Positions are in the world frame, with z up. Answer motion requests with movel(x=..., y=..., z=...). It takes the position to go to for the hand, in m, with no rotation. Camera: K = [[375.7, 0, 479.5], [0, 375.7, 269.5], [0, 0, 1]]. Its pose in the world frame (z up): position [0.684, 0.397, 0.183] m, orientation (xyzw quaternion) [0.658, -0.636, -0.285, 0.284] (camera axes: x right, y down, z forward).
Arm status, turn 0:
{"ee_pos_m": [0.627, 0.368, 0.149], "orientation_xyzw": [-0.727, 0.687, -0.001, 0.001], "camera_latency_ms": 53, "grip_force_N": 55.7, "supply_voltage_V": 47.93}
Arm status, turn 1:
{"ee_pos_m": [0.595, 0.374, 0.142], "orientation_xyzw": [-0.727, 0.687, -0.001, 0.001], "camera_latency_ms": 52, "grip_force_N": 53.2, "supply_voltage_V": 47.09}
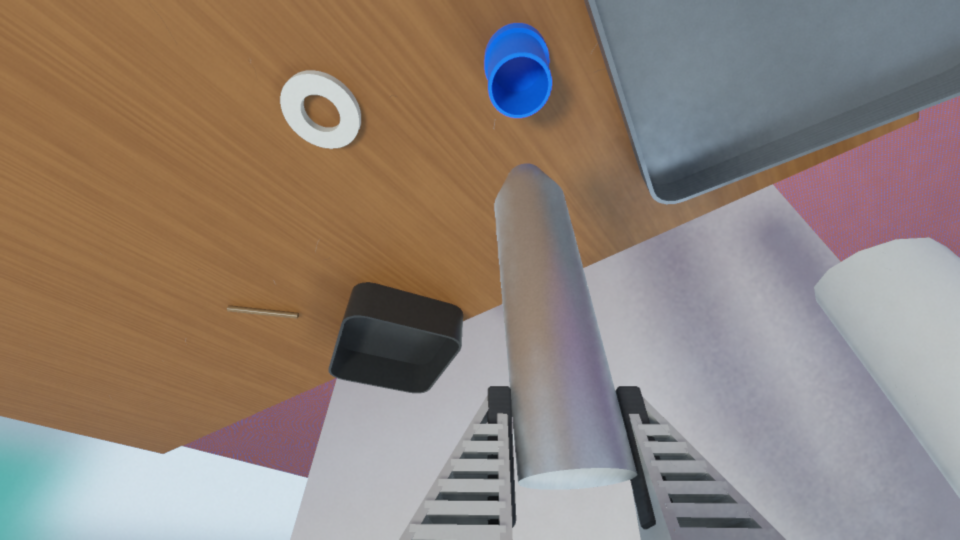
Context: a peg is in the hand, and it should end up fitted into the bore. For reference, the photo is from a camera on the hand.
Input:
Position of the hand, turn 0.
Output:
[0.627, 0.368, 0.149]

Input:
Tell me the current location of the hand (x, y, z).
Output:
[0.595, 0.374, 0.142]

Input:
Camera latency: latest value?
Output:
52 ms

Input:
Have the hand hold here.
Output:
movel(x=0.595, y=0.374, z=0.142)
